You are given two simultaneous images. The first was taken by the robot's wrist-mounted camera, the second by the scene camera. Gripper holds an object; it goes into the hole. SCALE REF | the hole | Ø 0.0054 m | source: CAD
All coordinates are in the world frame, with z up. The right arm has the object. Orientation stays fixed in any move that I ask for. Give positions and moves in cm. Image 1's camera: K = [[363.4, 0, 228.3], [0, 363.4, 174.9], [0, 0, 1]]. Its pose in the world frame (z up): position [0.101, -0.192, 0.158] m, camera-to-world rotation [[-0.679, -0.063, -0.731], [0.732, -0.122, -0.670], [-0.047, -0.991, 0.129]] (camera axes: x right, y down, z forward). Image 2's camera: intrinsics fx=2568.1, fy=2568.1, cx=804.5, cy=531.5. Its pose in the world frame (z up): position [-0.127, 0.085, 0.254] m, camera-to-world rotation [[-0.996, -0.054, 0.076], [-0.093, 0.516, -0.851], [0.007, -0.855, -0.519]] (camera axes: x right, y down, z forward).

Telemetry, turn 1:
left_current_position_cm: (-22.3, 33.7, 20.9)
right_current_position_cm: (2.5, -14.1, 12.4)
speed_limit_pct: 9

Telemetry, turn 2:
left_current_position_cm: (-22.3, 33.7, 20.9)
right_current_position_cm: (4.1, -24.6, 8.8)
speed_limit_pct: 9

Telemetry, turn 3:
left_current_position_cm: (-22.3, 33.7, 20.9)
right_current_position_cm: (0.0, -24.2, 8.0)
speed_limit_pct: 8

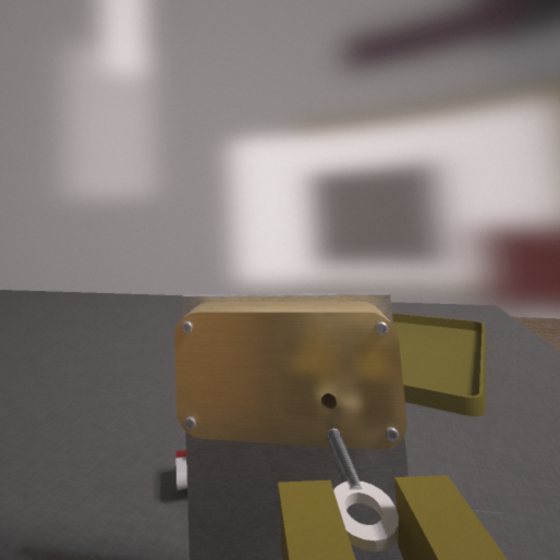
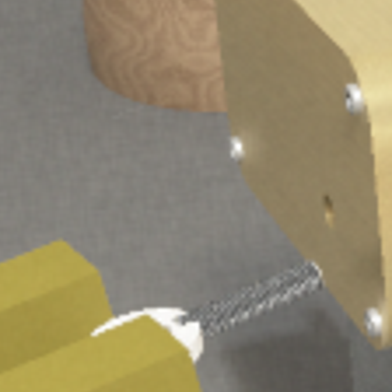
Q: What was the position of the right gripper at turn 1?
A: (2.5, -14.1, 12.4)

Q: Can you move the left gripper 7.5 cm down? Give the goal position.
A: (-22.3, 33.7, 13.4)
